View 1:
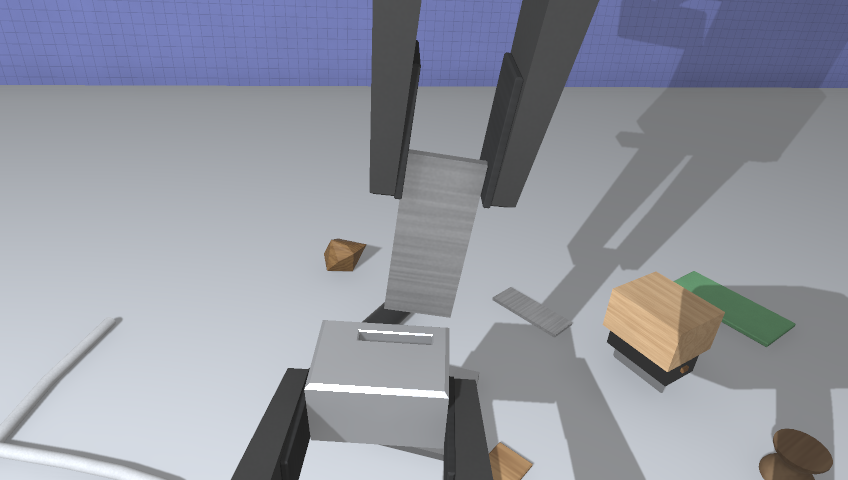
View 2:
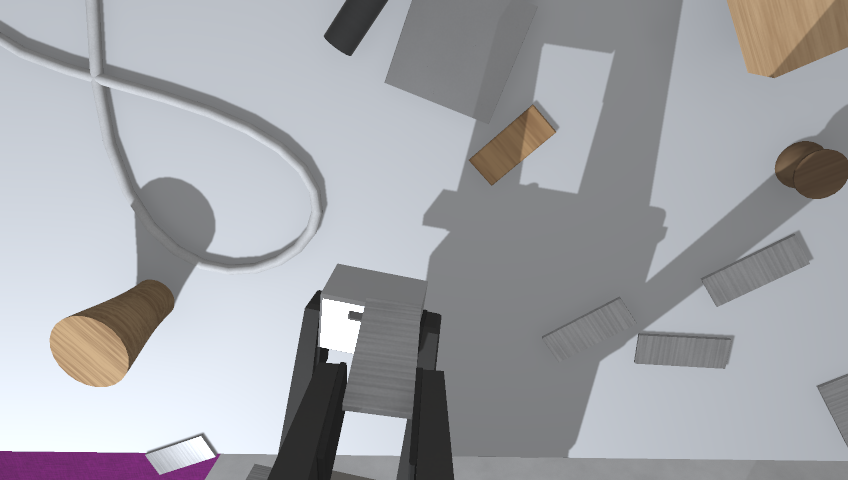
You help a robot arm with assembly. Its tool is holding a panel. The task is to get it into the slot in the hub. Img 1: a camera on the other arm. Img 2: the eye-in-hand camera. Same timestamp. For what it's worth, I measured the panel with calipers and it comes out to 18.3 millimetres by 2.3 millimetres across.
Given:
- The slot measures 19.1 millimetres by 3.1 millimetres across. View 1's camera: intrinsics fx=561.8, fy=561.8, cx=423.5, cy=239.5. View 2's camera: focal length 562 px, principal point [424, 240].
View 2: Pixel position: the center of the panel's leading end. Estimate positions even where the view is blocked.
[393, 302]
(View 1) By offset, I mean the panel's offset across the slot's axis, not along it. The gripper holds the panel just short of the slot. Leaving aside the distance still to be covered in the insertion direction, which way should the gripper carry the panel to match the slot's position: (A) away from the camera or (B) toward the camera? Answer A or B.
B
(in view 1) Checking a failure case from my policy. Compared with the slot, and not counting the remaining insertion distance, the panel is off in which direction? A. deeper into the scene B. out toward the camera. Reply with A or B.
A
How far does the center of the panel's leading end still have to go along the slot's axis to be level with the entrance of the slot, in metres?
0.0011 m
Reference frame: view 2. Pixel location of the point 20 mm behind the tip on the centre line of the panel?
[387, 341]
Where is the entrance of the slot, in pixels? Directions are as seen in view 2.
[376, 320]
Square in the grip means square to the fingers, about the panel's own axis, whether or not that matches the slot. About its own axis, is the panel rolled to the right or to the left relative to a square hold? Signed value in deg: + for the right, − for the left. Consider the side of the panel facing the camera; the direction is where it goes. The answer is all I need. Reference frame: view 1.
-5
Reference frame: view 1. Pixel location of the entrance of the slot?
[395, 337]
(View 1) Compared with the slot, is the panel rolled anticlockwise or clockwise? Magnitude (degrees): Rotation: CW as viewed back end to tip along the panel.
0°
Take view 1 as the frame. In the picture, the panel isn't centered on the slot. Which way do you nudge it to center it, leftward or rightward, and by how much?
Leftward, 5.6 mm
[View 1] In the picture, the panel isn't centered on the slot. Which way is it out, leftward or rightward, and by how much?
Rightward, 5.6 mm
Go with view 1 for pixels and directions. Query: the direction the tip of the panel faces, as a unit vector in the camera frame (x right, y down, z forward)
[-0.14, 0.79, 0.60]
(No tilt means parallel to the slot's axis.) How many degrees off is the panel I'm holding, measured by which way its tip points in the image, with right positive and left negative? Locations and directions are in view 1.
-6°
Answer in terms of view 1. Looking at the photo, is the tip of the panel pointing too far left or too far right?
It's pointing too far left.
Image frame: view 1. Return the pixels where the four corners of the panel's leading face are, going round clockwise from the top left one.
[384, 303], [450, 312], [450, 318], [383, 309]
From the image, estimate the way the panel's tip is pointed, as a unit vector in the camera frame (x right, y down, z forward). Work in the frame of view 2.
[0.04, -0.49, 0.87]
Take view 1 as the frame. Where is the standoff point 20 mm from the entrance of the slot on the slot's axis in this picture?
[396, 279]
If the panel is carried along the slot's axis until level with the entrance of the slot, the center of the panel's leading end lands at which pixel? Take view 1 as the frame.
[417, 313]
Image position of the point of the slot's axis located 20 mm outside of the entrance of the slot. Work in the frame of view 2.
[362, 358]
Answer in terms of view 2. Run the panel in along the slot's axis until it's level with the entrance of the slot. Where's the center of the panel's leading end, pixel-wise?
[394, 301]
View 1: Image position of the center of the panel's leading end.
[417, 310]
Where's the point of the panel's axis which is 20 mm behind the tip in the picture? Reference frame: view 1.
[428, 254]
